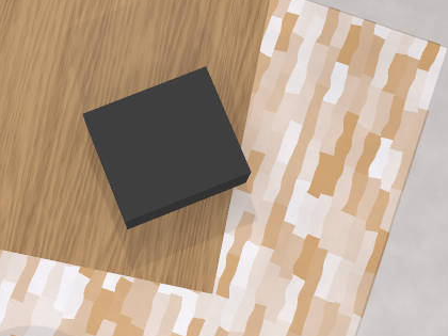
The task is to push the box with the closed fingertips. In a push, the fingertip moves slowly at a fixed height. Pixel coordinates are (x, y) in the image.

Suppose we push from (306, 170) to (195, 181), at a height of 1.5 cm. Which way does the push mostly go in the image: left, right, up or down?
left

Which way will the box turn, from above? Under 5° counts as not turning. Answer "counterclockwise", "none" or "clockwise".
clockwise
